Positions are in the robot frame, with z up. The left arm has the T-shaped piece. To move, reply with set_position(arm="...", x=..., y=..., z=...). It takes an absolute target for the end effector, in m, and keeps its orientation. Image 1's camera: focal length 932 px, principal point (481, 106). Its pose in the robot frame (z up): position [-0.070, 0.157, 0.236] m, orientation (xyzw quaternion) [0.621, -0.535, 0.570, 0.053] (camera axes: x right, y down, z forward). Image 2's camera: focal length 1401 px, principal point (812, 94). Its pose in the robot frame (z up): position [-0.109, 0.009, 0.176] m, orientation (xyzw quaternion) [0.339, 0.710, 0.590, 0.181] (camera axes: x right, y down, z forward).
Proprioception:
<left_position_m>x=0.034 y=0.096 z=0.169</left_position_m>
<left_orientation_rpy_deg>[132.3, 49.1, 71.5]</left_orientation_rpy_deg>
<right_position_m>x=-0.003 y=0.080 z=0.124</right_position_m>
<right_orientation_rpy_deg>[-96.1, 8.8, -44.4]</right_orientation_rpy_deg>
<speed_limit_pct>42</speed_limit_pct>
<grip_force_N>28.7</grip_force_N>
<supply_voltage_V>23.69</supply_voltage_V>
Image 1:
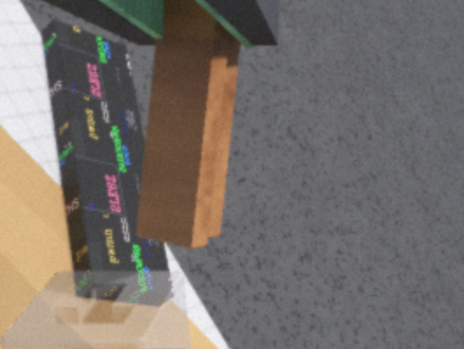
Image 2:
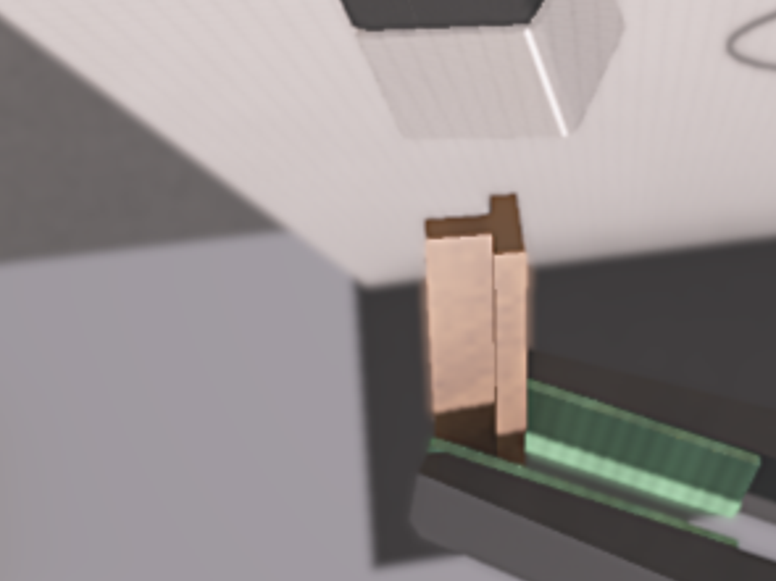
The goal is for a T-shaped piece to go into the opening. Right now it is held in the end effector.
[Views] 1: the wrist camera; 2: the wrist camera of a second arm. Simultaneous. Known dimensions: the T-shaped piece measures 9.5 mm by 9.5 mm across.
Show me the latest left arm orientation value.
[132.3, 49.1, 71.5]

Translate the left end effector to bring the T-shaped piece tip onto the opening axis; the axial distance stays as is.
set_position(arm="left", x=0.034, y=0.105, z=0.160)
